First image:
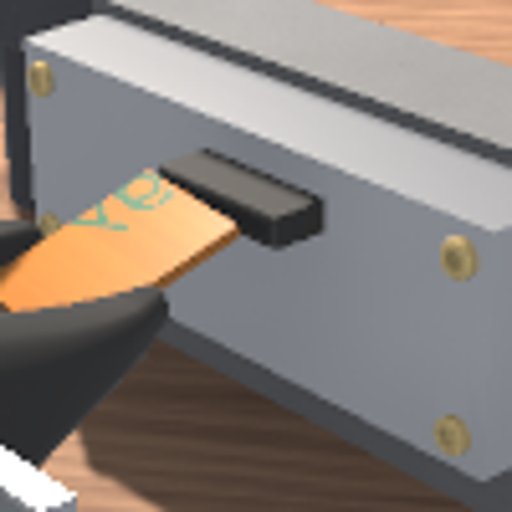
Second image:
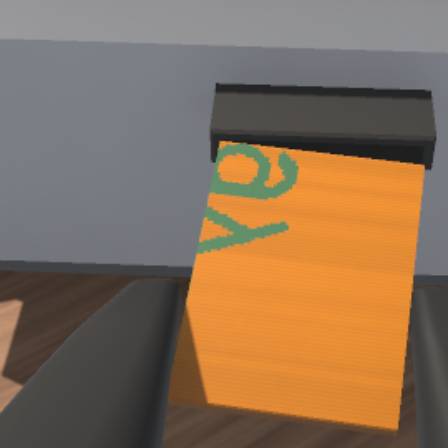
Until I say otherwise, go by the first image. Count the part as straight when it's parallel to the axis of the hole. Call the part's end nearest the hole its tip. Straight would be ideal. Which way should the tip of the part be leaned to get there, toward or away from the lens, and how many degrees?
Away from the lens, 15°
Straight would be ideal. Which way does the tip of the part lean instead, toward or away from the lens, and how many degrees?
Toward the lens, 15°
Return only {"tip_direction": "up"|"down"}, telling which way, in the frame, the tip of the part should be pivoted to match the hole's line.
{"tip_direction": "down"}
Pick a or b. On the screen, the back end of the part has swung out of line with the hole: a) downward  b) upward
a
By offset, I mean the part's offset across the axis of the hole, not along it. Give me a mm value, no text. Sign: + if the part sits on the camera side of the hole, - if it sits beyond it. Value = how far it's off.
0.9
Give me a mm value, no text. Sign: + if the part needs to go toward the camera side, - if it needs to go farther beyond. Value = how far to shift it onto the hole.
-0.9
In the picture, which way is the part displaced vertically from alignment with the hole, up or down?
Up
